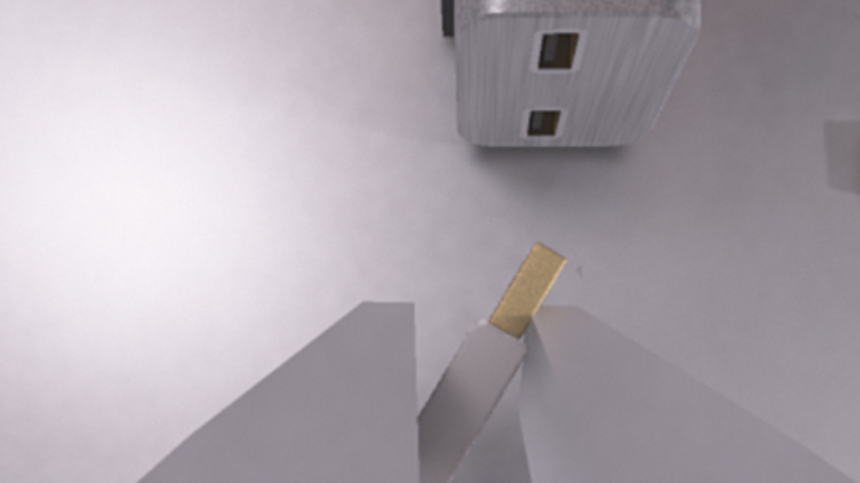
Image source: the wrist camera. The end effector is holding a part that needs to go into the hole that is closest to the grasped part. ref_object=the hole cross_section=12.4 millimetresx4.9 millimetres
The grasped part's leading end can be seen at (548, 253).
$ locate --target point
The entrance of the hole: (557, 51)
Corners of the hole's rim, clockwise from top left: (542, 32), (580, 32), (571, 69), (536, 69)
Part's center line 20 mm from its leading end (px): (470, 384)
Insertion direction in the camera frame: [0.01, -0.99, 0.14]
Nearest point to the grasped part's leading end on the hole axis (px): (559, 255)
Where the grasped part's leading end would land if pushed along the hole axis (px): (546, 49)

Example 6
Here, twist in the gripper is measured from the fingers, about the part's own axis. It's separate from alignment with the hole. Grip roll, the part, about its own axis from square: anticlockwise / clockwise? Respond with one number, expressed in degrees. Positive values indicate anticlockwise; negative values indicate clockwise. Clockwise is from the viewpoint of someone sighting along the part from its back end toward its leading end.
3.3

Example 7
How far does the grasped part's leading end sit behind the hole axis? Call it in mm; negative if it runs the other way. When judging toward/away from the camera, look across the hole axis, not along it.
-0.8

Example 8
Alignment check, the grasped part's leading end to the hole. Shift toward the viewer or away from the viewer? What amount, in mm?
0.8 mm away

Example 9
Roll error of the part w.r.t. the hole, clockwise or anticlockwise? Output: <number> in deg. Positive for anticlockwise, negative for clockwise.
-3.0

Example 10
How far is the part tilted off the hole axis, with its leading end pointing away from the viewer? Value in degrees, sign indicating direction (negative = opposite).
-4.5

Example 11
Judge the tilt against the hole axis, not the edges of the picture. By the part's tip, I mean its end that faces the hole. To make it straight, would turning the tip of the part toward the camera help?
No

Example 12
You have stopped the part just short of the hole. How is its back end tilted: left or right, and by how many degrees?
Left, 31.1°

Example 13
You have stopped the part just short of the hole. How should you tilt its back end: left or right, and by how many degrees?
Right, 31.1°

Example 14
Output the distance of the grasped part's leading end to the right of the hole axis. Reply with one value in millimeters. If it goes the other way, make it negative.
-1.4

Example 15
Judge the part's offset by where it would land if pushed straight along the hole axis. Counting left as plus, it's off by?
1.4 mm
